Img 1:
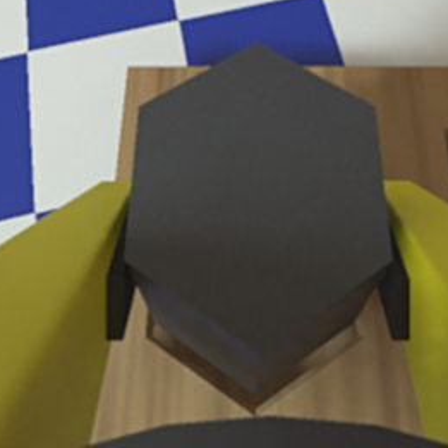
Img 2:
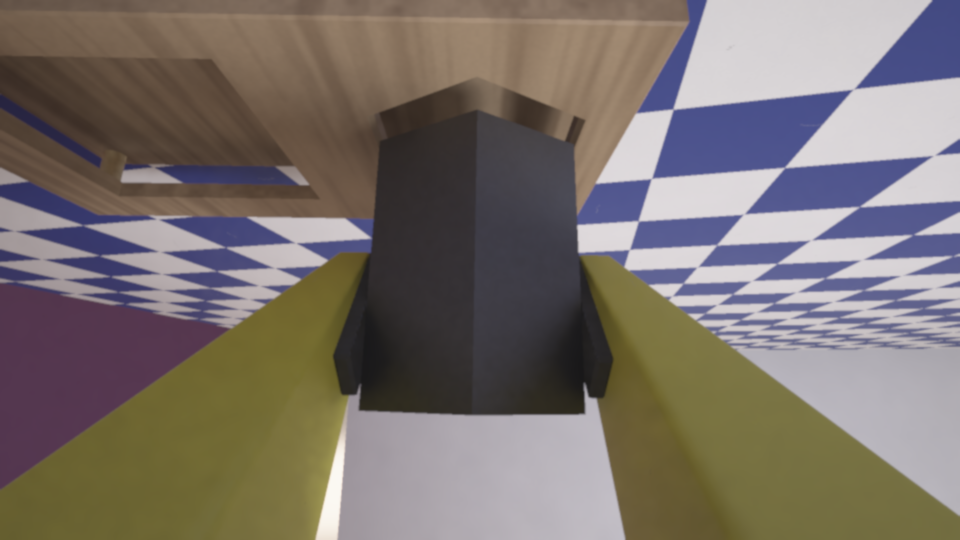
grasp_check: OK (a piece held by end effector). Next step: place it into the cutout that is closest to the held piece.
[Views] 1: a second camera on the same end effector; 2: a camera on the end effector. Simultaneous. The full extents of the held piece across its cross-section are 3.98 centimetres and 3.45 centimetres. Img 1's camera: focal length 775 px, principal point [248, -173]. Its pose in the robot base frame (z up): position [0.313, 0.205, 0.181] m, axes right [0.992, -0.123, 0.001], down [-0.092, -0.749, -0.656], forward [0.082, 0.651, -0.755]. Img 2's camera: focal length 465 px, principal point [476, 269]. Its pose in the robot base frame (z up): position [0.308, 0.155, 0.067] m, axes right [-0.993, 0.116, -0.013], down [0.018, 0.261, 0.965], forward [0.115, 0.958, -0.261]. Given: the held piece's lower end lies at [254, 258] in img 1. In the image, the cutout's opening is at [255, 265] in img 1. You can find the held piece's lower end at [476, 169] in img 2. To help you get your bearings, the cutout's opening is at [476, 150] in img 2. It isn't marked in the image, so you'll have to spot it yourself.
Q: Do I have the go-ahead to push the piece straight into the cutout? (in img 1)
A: Yes. It's lined up and straight, so slide it straight in.

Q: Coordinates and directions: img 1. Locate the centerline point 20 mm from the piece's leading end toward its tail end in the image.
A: [255, 229]

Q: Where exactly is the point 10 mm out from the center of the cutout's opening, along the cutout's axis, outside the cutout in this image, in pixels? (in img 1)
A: [255, 252]

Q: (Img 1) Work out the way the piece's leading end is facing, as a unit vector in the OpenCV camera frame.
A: [0.00, 0.66, 0.75]

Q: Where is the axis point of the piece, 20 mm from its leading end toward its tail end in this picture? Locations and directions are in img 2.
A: [474, 266]

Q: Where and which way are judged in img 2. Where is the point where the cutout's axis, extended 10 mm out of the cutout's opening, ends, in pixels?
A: [475, 197]

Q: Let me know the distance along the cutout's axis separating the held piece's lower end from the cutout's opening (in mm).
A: 3.8 mm

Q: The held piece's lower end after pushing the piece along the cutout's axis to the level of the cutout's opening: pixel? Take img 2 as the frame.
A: [476, 151]

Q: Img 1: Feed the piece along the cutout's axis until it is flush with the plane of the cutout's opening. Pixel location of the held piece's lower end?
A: [254, 263]
